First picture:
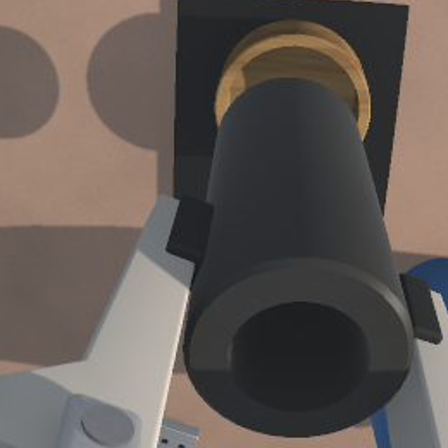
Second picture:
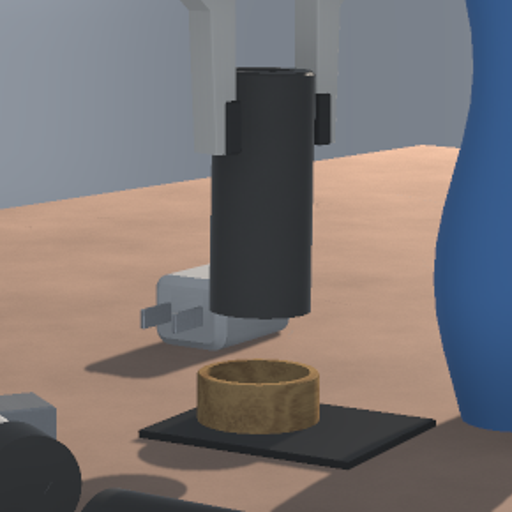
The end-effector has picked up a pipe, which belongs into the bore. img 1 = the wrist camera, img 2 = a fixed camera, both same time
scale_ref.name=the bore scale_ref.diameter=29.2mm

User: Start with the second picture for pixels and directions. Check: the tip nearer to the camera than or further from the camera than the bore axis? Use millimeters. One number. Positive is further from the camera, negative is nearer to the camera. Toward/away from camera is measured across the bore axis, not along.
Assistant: -1

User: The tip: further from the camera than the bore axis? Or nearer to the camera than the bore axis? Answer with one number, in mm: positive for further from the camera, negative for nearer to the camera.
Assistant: -1
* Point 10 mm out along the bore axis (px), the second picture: (258, 336)
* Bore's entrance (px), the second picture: (258, 371)
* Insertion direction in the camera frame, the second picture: [0.00, 1.00, 0.09]
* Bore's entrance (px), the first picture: (292, 110)
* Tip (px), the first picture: (288, 145)
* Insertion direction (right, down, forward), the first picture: [0.00, -0.33, 0.94]
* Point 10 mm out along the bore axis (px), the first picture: (292, 127)
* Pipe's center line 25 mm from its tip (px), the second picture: (261, 221)
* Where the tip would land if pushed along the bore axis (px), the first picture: (288, 114)
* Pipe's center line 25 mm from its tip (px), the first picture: (291, 203)
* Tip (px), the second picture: (259, 309)
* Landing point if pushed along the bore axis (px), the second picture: (259, 372)

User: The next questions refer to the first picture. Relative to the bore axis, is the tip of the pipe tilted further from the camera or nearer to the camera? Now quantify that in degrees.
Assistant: Nearer, 1°

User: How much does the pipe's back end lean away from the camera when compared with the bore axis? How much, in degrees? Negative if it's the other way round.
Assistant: 1

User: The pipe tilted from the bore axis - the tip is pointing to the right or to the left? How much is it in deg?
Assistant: Left, 1°
